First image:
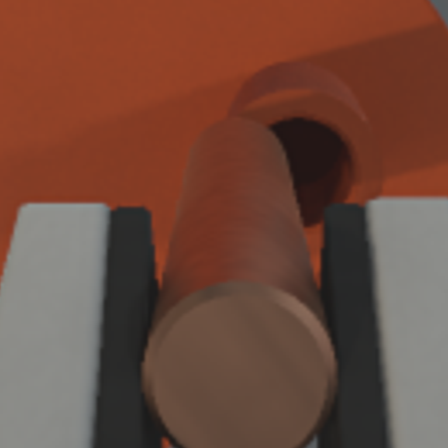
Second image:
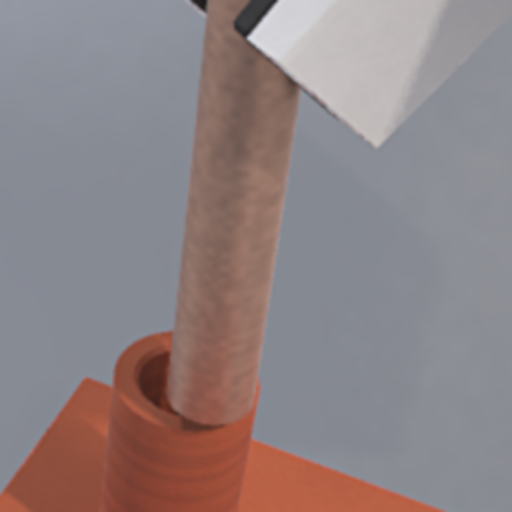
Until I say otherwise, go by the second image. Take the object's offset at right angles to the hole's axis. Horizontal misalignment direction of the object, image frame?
right

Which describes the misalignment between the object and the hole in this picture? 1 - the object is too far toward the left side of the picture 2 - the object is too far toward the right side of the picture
2

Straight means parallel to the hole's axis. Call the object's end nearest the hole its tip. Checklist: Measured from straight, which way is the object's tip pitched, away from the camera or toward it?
The tip is pitched 2° toward the camera.

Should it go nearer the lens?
No

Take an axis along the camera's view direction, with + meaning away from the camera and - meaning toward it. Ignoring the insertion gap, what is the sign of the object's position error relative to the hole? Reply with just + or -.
-

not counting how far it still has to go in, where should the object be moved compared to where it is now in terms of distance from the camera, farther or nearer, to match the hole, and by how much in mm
farther, 5.1 mm
